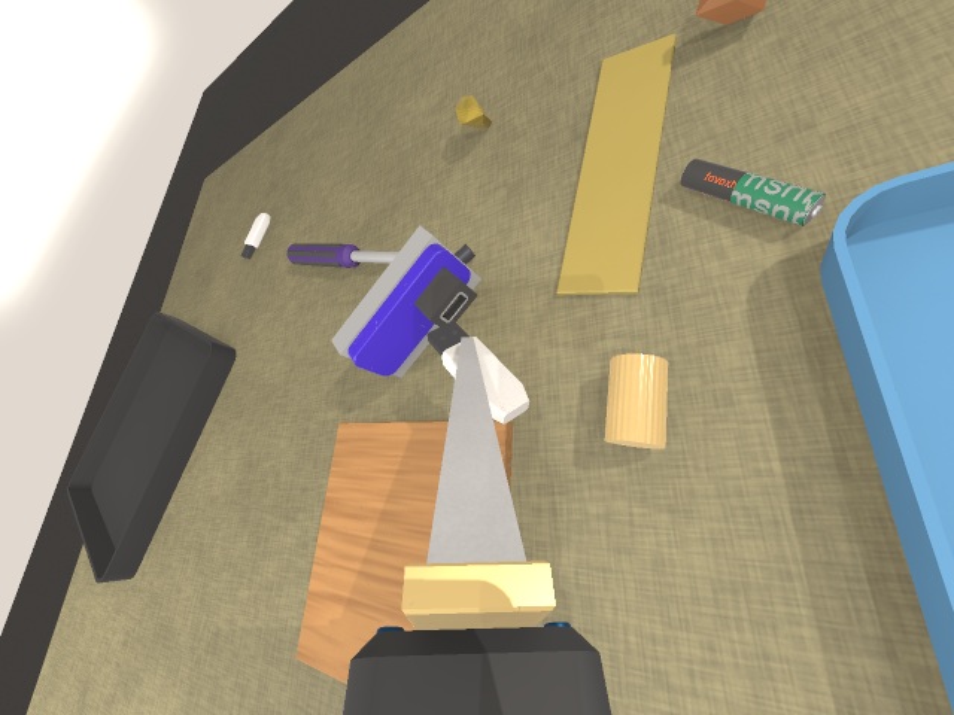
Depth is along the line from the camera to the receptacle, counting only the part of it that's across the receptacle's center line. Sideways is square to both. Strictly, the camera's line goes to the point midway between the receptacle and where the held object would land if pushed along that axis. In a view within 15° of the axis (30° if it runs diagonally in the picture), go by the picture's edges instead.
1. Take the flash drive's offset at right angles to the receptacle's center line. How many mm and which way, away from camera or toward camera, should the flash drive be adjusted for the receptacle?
14 mm away from the camera.

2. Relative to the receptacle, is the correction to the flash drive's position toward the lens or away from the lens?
Away from the lens

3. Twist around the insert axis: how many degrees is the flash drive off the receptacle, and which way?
38°, clockwise

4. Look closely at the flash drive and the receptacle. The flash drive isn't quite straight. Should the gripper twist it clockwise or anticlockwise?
anticlockwise

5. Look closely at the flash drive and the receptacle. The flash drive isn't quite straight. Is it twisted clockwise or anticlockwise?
clockwise

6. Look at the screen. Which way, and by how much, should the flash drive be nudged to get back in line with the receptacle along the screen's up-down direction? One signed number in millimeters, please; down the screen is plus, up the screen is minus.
-10 mm

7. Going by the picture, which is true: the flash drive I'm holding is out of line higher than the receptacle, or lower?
lower

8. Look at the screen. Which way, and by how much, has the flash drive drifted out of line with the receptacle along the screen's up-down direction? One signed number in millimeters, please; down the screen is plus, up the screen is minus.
+10 mm

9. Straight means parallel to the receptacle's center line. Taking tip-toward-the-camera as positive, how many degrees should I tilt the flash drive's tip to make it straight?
-5 degrees

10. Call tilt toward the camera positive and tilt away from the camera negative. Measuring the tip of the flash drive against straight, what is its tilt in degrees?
+5°
